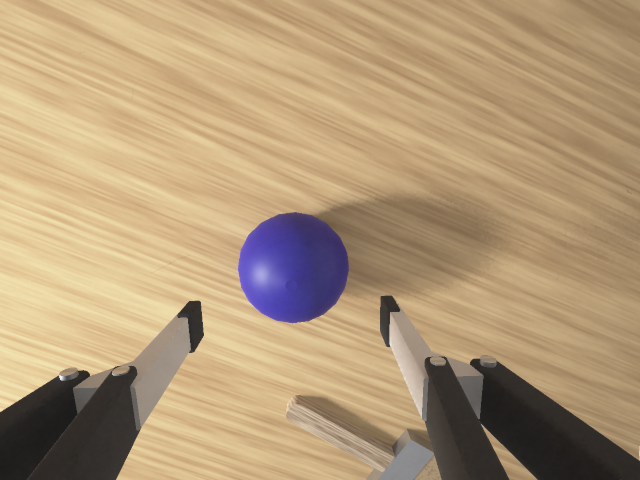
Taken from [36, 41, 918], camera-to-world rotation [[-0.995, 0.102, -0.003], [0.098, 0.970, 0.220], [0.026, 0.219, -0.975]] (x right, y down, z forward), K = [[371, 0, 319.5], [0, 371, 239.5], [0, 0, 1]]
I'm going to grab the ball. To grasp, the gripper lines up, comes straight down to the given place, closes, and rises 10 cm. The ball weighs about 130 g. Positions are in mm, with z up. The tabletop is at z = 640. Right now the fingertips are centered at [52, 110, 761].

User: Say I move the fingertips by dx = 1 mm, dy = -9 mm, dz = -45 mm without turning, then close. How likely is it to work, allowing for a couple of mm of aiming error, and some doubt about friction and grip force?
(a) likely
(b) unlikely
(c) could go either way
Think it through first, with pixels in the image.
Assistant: Open fingertips: [219, 270] and [361, 266]
Their height above the table: 76 mm
Way in: clear.
Between the pads: nothing. They close 3 mm short of it.
Answer: b

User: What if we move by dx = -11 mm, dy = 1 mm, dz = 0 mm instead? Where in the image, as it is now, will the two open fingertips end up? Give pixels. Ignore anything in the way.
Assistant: [227, 319] and [404, 314]

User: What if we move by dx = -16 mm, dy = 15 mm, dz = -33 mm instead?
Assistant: [254, 314] and [399, 310]

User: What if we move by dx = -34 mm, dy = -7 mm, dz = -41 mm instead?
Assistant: [283, 269] and [427, 265]
